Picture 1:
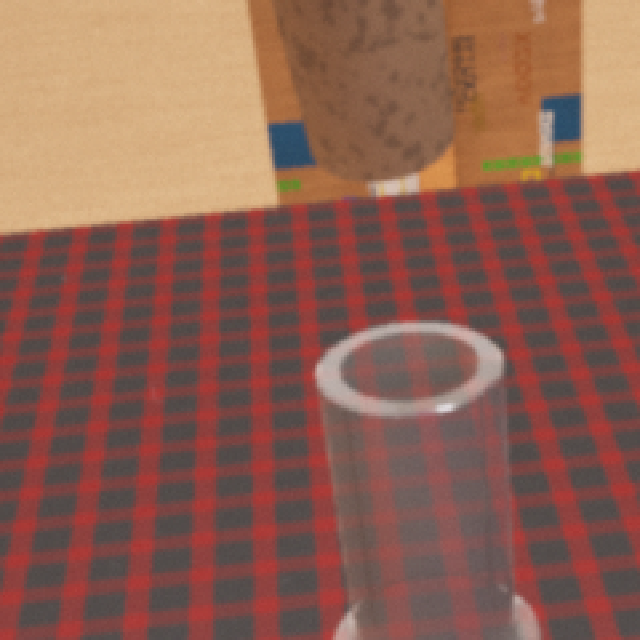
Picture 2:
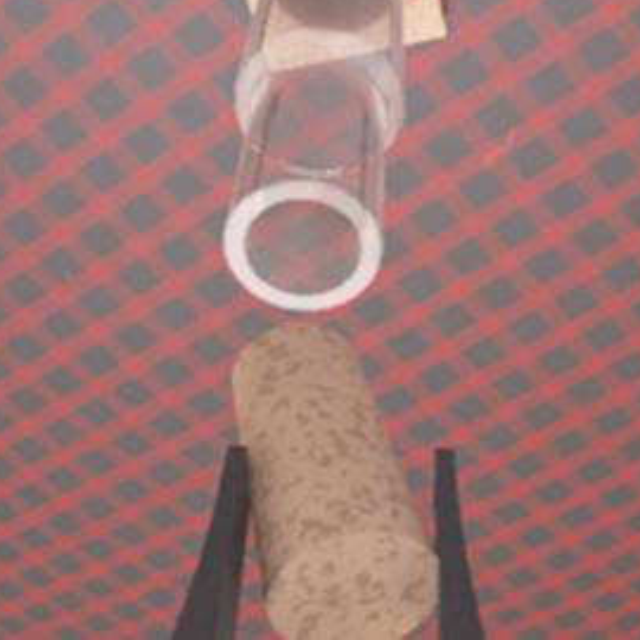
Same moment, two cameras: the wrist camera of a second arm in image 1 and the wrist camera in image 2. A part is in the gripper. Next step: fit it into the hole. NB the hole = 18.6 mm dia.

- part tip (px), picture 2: [295, 375]
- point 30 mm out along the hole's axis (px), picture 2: [288, 376]
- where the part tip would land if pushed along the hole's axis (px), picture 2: [308, 248]
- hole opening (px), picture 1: [409, 365]
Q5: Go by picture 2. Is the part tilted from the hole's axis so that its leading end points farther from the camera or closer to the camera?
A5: farther
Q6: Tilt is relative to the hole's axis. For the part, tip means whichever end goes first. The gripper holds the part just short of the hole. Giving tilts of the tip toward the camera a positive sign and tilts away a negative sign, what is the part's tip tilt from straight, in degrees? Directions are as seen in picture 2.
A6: -5.7°
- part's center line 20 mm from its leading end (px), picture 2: [321, 471]
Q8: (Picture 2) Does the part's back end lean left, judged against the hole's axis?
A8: no
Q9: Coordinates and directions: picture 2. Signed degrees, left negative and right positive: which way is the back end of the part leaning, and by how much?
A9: +12.3°
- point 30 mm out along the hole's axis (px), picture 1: [386, 133]
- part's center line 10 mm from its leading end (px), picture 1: [368, 56]
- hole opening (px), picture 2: [302, 248]
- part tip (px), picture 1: [382, 137]
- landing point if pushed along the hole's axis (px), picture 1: [406, 368]
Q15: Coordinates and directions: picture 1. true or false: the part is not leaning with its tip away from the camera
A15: false
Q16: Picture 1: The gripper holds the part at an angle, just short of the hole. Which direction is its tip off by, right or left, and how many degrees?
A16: Right, 3.9 degrees
